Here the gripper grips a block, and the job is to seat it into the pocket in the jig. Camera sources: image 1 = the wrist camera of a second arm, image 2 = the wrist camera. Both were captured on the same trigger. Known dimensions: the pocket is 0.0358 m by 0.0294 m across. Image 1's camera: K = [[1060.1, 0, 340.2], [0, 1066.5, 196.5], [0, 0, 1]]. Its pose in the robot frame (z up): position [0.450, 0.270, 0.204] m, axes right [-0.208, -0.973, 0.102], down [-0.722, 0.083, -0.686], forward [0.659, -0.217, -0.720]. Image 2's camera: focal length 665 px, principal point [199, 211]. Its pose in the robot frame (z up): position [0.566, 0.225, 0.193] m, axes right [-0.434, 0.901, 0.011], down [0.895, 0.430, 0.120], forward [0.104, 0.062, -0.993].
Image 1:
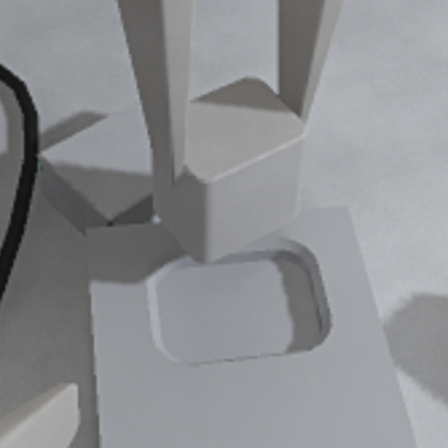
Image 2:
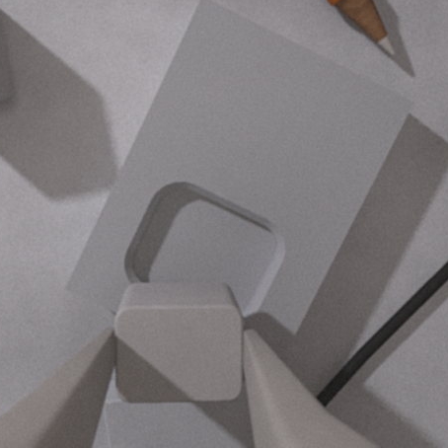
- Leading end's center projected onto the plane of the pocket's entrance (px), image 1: [225, 240]
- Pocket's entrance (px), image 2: [204, 256]
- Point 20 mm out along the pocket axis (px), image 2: [206, 271]
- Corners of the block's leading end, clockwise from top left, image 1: [151, 206], [249, 159], [300, 215], [200, 267]
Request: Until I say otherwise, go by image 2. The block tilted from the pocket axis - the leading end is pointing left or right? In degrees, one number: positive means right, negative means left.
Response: -1
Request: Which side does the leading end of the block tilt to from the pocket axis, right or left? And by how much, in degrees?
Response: 1° left
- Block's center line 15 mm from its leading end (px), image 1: [228, 166]
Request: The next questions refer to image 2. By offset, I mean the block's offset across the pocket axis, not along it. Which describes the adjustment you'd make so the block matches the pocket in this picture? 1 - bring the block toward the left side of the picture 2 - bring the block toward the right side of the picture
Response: 2
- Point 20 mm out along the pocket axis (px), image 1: [241, 239]
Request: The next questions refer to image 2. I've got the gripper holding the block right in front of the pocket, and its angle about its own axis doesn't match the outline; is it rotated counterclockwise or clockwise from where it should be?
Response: It's rotated 26° counterclockwise from where it should be.
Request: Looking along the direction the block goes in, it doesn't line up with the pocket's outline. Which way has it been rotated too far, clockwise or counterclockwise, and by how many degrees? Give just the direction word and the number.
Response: counterclockwise 26
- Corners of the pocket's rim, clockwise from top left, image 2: [168, 179], [287, 236], [239, 330], [122, 276]
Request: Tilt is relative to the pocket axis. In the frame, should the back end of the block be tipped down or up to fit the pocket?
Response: down
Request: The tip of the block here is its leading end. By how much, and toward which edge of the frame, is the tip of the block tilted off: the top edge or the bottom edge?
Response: 2° toward the bottom edge
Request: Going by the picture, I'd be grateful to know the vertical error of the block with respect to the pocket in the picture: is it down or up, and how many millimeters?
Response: Down, 15.8 mm
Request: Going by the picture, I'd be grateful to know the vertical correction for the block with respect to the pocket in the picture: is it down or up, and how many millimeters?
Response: Up, 15.8 mm
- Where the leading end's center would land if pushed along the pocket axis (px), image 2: [179, 312]
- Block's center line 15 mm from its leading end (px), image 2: [179, 339]
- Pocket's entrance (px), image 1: [238, 297]
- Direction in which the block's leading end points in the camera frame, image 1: [-0.11, 0.65, 0.75]
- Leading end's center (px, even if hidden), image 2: [178, 323]
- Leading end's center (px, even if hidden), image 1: [226, 210]
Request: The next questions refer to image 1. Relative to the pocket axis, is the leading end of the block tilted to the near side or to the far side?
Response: Far side
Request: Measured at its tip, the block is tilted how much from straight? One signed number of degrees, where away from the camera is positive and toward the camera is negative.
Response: +3°
